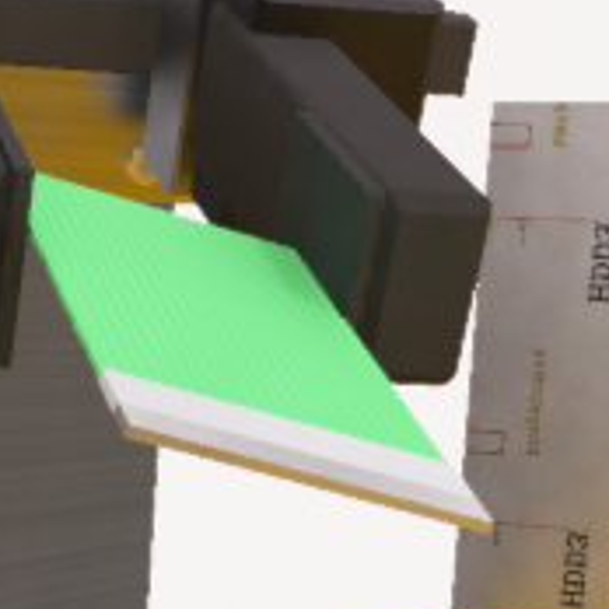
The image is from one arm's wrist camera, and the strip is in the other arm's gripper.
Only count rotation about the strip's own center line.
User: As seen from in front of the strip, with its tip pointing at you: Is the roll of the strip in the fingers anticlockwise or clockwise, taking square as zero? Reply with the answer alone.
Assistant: clockwise
